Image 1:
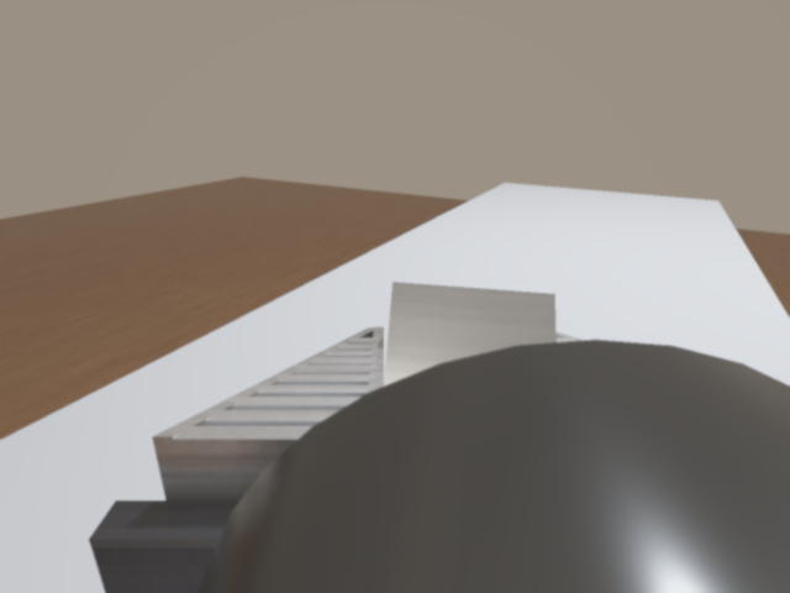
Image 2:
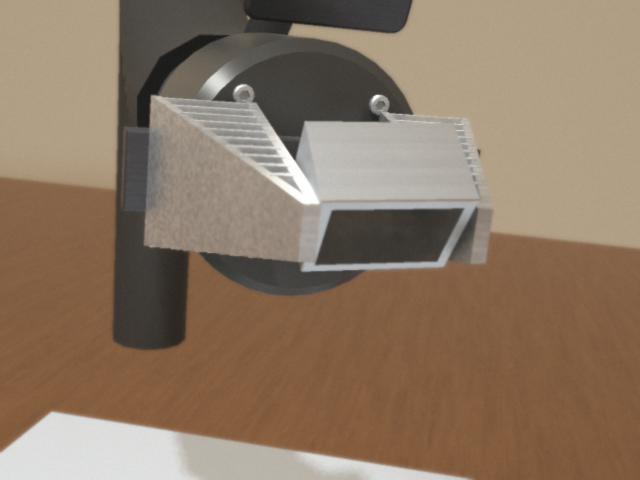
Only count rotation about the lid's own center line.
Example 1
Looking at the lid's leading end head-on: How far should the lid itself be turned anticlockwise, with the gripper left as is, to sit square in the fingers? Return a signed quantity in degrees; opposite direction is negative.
-5
